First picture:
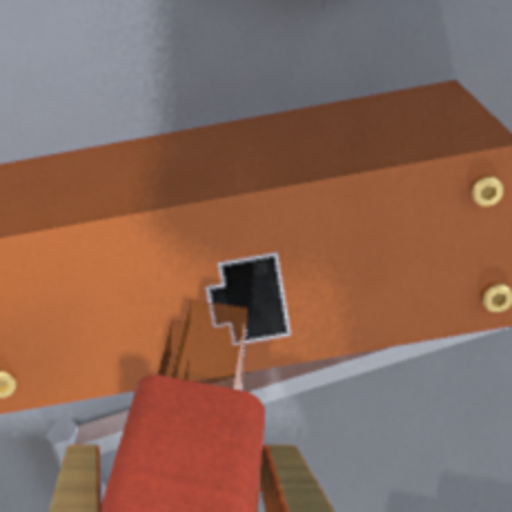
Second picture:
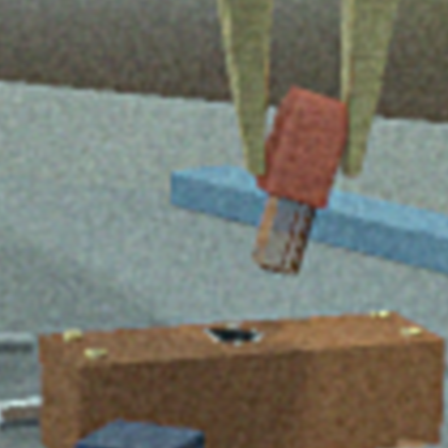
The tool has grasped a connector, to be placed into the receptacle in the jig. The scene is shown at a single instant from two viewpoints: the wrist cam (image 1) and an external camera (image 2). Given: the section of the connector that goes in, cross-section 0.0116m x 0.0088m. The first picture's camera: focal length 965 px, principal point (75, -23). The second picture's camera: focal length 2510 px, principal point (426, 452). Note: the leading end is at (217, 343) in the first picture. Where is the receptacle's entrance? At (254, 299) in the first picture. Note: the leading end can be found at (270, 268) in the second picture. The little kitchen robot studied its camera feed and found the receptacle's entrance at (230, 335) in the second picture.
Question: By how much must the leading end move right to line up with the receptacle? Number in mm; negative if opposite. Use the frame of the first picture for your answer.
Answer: 6.1
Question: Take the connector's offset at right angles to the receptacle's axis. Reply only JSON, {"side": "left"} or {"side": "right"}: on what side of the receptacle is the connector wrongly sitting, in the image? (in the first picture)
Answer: {"side": "left"}
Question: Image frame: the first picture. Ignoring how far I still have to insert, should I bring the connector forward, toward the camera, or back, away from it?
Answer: I should bring it back.
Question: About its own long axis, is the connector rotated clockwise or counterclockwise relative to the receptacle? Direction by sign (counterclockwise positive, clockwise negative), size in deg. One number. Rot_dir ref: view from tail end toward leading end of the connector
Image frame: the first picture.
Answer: -11
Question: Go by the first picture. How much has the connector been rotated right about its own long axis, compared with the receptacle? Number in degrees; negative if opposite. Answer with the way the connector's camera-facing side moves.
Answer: 11
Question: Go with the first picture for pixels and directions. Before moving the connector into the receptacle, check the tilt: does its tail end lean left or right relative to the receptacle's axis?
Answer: Left
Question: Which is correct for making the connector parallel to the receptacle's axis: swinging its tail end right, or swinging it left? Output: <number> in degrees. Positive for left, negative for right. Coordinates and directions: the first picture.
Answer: -16
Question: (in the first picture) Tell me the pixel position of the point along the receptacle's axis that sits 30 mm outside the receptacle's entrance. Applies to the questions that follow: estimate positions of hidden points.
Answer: (305, 463)
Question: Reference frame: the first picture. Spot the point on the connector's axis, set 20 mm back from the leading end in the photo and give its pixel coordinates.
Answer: (191, 471)
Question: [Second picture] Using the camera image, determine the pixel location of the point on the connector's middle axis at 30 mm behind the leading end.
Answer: (309, 127)
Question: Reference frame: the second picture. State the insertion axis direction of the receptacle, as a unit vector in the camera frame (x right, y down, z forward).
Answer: [-0.04, 0.96, 0.28]
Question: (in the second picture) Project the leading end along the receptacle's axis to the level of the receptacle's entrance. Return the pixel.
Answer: (268, 339)
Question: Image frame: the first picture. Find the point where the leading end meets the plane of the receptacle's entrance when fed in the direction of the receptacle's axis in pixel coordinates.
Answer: (201, 273)
